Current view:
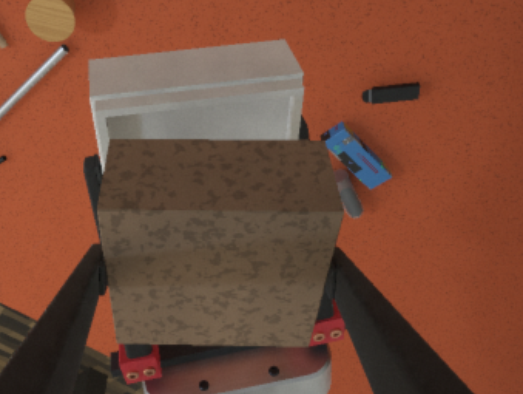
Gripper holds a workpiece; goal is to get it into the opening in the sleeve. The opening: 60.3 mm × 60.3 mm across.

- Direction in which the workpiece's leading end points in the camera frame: [0.03, -0.66, 0.75]
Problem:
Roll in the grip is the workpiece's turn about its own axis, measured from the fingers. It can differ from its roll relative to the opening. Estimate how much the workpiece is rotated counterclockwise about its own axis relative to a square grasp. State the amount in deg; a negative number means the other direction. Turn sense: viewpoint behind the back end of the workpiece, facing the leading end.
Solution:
0.0
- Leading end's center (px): [213, 213]
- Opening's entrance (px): [202, 177]
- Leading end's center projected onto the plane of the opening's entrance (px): [200, 159]
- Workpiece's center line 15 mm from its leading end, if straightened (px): [222, 250]
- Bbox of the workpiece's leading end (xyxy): [109, 137, 324, 274]
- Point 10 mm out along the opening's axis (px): [207, 197]
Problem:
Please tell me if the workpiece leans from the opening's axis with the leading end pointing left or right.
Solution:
Right
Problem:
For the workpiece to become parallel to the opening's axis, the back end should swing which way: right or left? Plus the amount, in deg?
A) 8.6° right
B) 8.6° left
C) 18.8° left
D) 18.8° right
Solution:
A
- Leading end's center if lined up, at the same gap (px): [215, 232]
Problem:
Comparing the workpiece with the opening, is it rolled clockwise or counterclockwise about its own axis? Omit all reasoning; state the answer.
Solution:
Clockwise
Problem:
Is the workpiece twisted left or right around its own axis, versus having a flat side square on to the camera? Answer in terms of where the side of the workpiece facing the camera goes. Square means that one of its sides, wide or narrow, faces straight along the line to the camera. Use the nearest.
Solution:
Right
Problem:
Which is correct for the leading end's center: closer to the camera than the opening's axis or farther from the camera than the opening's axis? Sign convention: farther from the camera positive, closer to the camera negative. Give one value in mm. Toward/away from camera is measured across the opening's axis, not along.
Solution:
-8.6
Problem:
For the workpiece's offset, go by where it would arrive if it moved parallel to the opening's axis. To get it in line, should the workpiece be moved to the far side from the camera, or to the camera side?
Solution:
To the far side from the camera, 8.6 mm.
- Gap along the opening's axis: 25.8 mm
